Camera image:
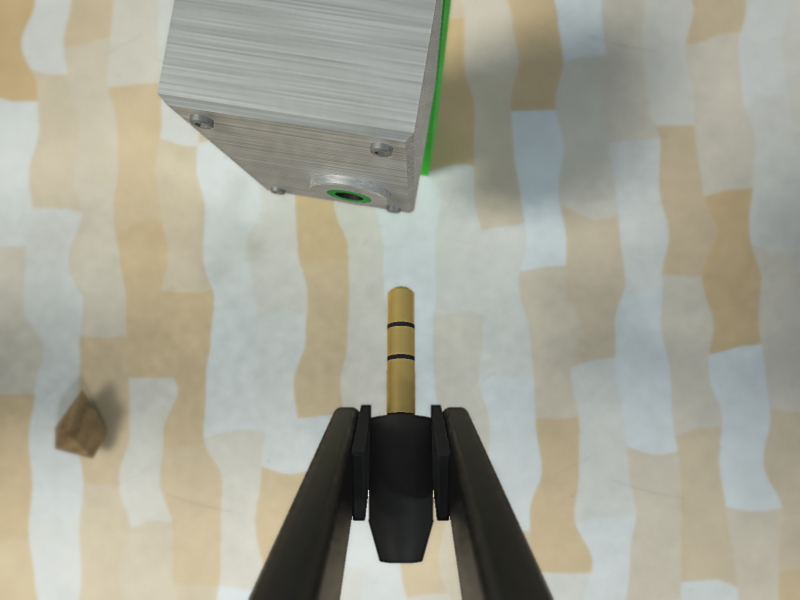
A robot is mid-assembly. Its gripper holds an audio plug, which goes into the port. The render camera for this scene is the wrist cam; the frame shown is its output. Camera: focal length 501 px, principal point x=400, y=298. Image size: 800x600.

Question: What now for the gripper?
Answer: Tilt the audio plug's tail end 7 deg left and 20 deg to the far side, pivoting on its tip. Shift the audio plug 16 mm left and 3 mm to the far side. Then slide it straight in.
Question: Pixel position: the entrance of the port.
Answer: x=349, y=196
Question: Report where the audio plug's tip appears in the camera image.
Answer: x=400, y=289
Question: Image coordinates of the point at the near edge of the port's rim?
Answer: x=348, y=193
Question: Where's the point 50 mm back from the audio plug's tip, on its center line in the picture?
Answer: x=400, y=520
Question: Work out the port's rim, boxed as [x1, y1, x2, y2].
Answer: [334, 192, 363, 200]
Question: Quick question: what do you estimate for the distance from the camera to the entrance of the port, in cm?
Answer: 12.4 cm
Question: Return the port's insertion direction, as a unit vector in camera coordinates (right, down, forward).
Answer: [0.16, -0.99, 0.03]
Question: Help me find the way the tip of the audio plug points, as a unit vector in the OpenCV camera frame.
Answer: [0.00, -0.93, 0.36]
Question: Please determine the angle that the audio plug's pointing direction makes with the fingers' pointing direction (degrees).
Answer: 58 deg
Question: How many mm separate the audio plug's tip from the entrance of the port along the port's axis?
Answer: 20 mm
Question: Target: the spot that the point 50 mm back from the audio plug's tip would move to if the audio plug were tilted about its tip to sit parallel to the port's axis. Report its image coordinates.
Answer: x=365, y=500
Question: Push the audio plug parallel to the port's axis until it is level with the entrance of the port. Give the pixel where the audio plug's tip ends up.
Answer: x=415, y=205
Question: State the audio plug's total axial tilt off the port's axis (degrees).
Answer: 22 deg
